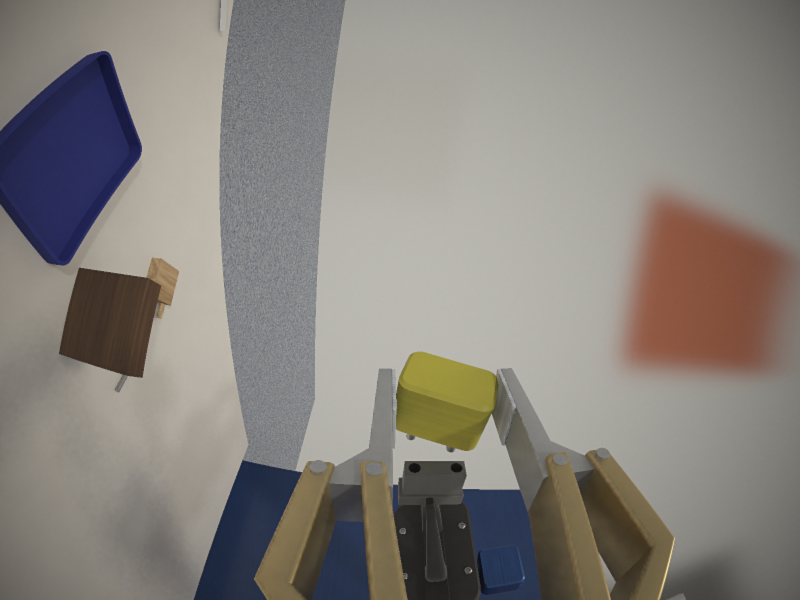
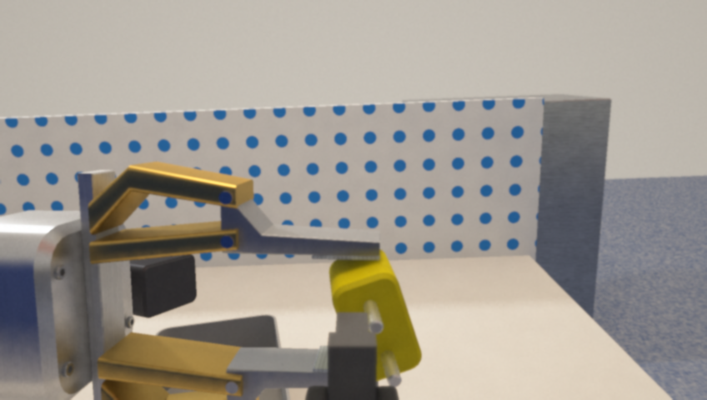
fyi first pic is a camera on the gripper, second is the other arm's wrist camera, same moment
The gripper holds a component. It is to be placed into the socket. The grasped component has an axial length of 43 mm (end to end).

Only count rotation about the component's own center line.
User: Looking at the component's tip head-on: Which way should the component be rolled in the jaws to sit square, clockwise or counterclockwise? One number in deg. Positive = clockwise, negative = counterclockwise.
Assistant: +19
